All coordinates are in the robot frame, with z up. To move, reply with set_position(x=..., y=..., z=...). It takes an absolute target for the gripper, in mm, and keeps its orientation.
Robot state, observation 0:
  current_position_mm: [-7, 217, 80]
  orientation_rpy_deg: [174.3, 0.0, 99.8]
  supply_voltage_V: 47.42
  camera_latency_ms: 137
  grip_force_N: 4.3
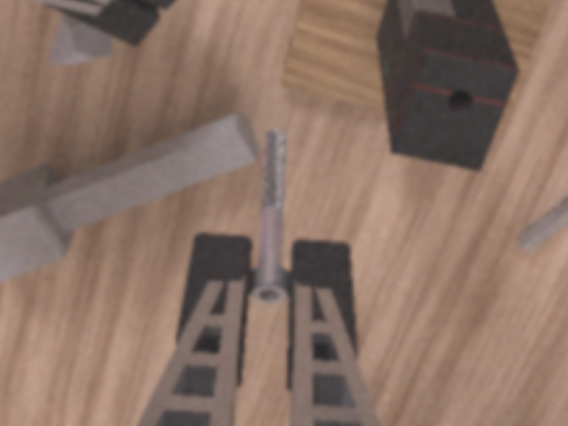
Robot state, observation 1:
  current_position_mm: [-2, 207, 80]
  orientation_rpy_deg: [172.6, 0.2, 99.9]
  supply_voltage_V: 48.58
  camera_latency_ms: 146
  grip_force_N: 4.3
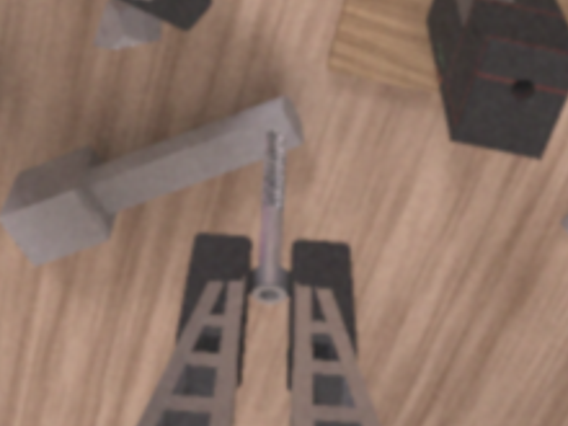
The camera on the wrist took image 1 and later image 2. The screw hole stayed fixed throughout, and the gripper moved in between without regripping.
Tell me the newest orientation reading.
[172.6, 0.2, 99.9]

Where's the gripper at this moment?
[-2, 207, 80]

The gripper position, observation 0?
[-7, 217, 80]

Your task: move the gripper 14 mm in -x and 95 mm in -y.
set_position(x=-16, y=112, z=80)
